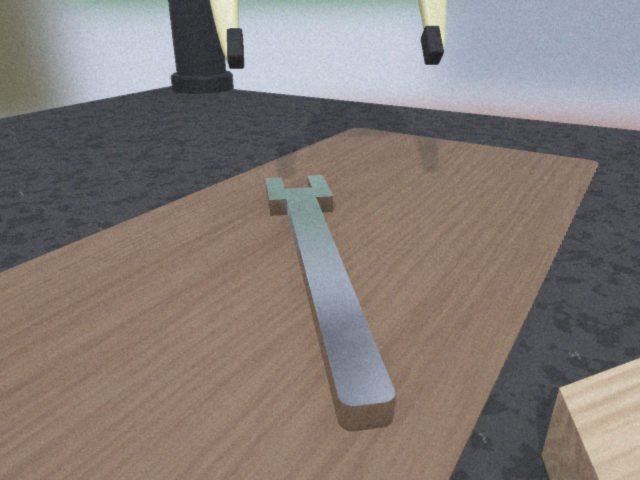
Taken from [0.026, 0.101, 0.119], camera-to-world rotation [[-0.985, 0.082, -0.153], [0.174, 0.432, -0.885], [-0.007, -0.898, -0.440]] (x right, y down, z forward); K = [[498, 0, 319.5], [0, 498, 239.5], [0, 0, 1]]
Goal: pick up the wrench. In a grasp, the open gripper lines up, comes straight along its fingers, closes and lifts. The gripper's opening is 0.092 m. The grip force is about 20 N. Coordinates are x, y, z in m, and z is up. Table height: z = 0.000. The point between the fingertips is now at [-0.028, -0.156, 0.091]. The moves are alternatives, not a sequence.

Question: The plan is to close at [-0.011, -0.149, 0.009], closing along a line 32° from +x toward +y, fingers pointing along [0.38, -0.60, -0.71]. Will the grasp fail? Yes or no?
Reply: Yes

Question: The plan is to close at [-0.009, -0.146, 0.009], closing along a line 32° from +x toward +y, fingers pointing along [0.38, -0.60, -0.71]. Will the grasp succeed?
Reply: No.

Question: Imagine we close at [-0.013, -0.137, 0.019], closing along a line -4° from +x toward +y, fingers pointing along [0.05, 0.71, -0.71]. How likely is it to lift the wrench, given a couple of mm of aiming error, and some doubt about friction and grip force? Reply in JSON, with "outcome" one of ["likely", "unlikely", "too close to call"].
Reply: {"outcome": "unlikely"}

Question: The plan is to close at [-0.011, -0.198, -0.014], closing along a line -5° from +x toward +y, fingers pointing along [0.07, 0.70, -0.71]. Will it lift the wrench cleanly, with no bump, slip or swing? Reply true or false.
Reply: false

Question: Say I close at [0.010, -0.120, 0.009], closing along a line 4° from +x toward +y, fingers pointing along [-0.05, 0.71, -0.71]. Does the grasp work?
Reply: Yes.

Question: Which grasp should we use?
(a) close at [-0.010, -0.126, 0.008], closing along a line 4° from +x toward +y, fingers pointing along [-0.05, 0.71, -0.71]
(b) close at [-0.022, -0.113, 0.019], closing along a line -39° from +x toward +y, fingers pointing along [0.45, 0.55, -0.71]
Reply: (a)

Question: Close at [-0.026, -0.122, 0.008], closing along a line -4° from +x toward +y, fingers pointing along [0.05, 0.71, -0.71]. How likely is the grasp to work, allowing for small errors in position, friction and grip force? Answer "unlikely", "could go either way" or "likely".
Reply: likely
